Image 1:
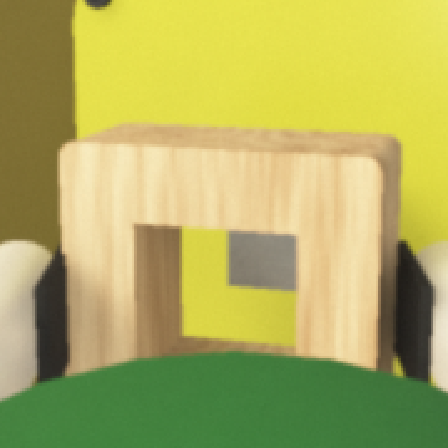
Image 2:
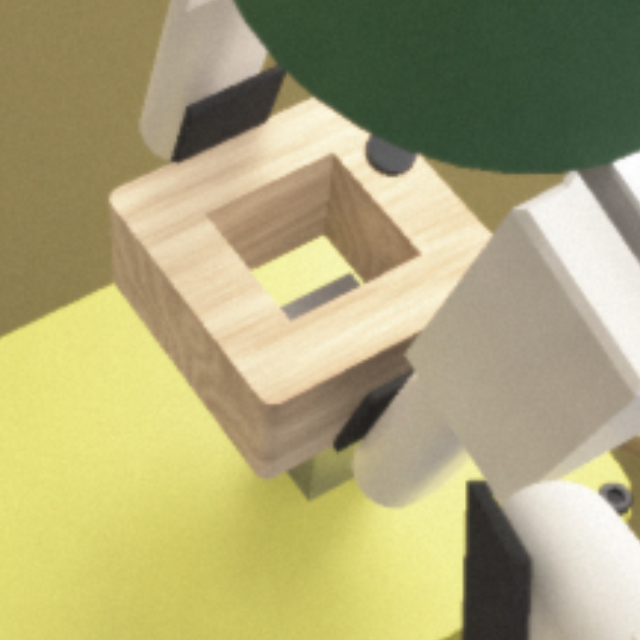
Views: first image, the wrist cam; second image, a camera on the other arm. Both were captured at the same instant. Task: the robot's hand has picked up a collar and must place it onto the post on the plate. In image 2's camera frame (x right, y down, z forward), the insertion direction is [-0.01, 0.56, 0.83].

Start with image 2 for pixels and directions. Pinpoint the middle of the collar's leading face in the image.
(304, 315)

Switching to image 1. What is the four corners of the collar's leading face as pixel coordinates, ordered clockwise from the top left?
(115, 121), (402, 134), (393, 423), (120, 391)

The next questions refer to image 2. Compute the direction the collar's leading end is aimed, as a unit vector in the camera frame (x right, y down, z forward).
[-0.01, 0.56, 0.83]

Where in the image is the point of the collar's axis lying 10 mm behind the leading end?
(308, 275)

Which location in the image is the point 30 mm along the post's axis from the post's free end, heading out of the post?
(354, 200)

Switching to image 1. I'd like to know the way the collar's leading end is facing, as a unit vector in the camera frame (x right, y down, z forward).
[0.28, -0.19, 0.94]

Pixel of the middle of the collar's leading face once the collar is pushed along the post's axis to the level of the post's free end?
(256, 267)

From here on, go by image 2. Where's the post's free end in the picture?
(337, 326)

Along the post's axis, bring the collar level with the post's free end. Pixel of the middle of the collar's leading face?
(303, 324)

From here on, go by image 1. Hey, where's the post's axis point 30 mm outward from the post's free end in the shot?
(218, 299)

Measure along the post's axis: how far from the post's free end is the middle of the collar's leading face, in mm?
2.3 mm

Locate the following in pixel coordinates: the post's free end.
(276, 241)

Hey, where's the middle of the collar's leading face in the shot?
(252, 271)

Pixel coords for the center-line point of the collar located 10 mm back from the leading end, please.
(234, 290)
